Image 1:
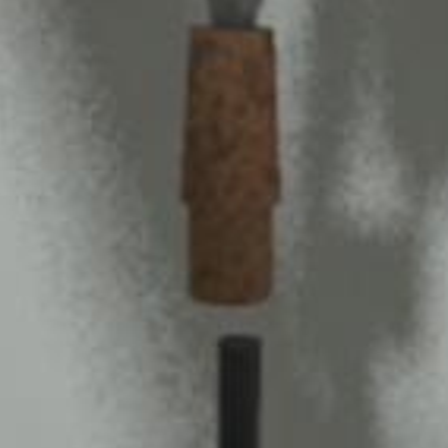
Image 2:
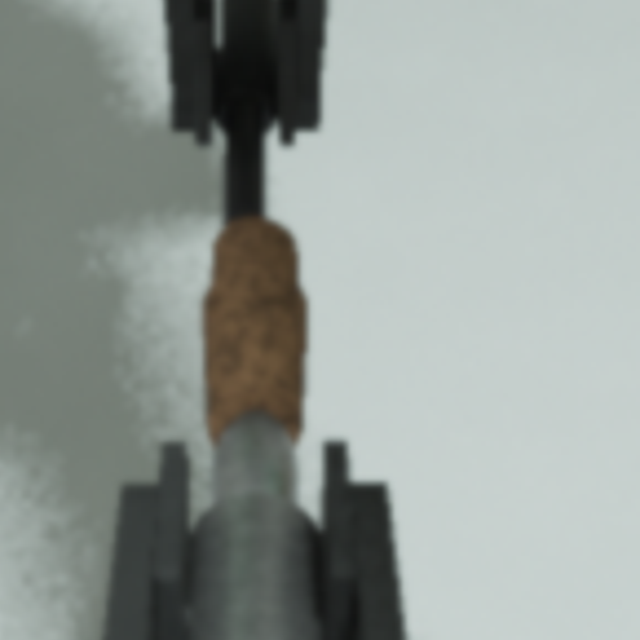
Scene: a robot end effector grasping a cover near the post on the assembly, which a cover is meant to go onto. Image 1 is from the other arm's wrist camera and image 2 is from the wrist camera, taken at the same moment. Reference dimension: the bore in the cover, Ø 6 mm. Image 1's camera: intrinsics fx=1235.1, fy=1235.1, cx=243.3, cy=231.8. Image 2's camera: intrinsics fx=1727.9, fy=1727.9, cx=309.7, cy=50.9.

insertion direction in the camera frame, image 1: [-0.01, 0.97, 0.24]
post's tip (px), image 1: (239, 341)
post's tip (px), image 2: (244, 225)
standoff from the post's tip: 5.8 mm
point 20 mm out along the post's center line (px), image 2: (244, 324)
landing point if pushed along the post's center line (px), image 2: (255, 224)
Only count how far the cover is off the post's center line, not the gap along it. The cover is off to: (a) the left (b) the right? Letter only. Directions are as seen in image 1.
a
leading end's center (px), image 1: (229, 295)
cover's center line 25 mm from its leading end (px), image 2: (255, 386)
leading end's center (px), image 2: (255, 252)
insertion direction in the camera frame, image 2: [-0.03, -0.45, 0.89]
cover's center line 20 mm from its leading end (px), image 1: (231, 129)
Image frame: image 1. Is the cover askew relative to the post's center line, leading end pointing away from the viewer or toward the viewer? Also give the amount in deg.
0 deg
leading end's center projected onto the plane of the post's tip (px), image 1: (229, 341)
